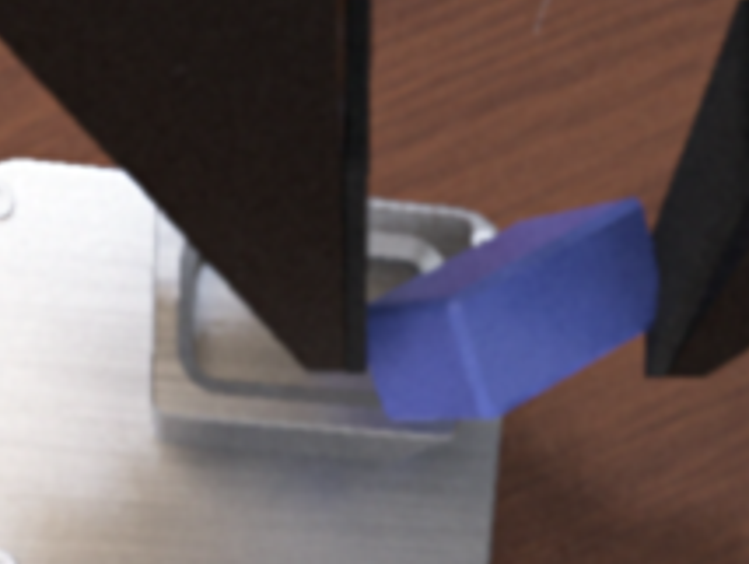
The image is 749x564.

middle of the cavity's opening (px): [312, 316]
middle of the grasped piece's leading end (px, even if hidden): [455, 321]
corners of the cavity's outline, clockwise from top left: [196, 233], [433, 257], [423, 394], [192, 374]
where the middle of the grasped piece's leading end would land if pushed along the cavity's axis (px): [429, 341]
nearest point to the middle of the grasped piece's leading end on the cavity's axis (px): [327, 292]
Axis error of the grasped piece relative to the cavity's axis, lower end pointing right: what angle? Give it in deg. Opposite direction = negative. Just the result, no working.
-21
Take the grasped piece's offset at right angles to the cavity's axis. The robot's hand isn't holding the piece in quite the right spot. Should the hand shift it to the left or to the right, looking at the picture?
It should shift it to the left.
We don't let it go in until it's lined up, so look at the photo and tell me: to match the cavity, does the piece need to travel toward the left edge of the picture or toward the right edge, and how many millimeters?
Toward the left edge, 14 mm
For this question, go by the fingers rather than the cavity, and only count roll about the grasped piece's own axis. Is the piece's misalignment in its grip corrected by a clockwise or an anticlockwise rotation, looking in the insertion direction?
Clockwise
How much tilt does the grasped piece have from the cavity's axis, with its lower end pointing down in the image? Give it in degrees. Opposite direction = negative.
-5
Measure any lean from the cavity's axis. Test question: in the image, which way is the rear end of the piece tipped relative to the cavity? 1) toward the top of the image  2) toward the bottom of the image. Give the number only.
2
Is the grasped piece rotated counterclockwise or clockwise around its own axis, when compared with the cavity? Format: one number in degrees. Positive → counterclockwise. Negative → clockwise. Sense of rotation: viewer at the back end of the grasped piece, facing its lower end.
30
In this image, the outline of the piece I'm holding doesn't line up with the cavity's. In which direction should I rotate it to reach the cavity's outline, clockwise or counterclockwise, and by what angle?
Clockwise, 30°.
